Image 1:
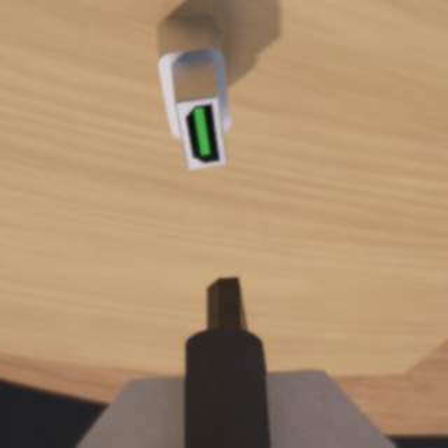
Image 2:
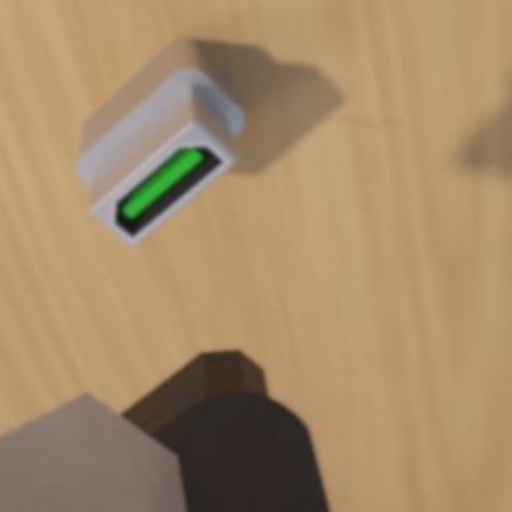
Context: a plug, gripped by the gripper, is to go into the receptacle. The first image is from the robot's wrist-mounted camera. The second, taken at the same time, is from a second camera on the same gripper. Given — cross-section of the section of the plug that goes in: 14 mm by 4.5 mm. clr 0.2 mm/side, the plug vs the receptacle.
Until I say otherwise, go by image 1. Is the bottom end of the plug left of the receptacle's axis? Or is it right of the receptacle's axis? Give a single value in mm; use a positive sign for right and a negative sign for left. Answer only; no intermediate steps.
-0.7
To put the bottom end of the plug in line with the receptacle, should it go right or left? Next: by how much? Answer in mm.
Right, 0.7 mm
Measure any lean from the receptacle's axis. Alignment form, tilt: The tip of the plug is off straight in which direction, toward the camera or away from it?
The tip is off straight by 4° away from the camera.
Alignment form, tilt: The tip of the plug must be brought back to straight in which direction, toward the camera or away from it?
The tip must be brought back 4° toward the camera.
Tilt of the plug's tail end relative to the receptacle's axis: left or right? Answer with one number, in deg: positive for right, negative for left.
-8
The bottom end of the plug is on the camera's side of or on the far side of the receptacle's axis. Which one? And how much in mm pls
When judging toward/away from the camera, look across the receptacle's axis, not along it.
0.0 mm
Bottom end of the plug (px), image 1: (227, 305)
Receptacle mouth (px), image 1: (202, 135)
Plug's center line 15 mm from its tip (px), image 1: (230, 404)
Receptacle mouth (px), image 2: (162, 188)
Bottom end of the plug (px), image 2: (174, 402)
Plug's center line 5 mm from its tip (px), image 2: (176, 444)
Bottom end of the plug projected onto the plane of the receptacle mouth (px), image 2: (158, 184)
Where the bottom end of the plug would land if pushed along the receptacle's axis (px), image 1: (198, 135)
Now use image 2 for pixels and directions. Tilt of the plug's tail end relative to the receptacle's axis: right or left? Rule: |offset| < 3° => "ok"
ok
